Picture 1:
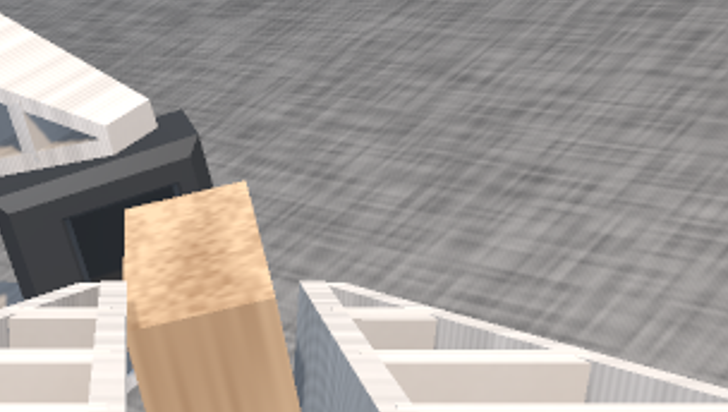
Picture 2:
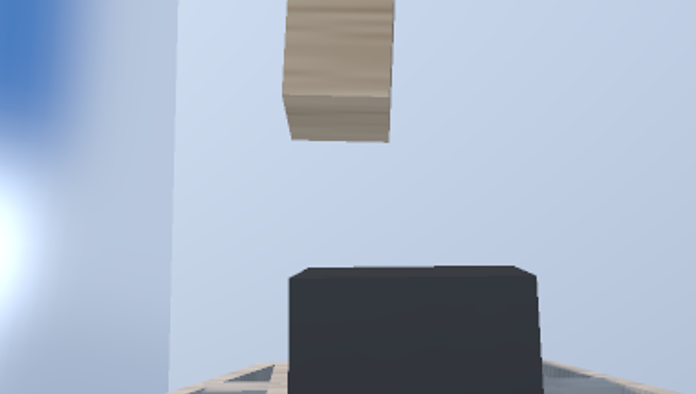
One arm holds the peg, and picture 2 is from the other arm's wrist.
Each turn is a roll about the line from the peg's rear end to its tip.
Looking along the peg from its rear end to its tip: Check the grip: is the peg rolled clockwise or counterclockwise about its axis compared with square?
Counterclockwise
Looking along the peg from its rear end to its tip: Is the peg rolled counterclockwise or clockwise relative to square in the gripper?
Counterclockwise
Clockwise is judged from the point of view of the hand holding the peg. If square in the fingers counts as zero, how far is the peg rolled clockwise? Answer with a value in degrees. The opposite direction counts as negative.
-14
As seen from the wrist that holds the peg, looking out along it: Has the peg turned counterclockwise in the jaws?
Yes
